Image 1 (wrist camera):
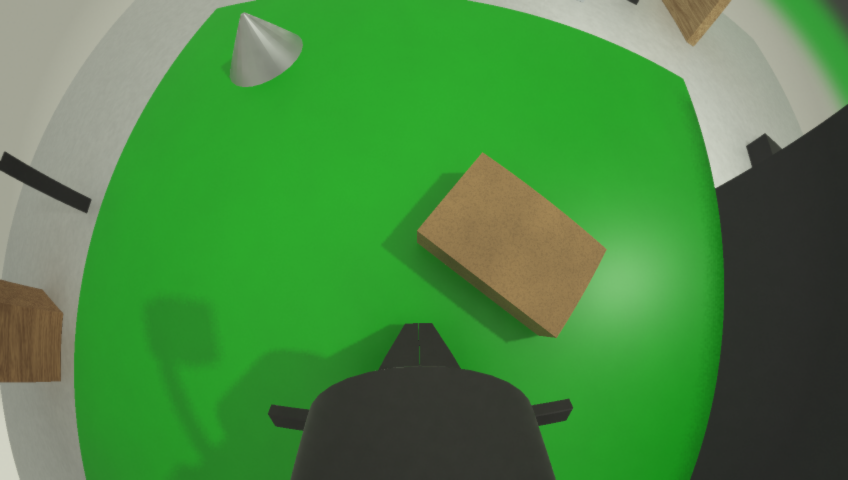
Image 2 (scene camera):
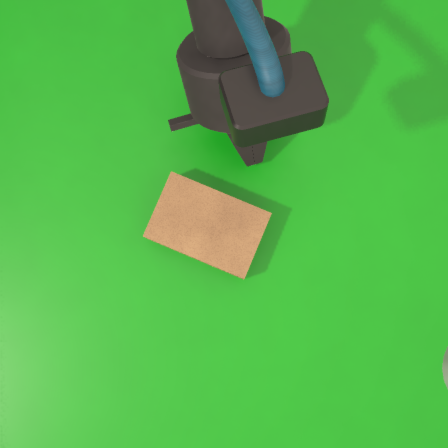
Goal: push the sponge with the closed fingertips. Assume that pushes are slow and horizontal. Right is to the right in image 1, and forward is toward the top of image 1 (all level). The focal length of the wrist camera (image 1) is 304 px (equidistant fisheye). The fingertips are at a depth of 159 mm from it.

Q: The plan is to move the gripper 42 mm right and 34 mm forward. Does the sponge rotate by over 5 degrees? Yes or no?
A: No
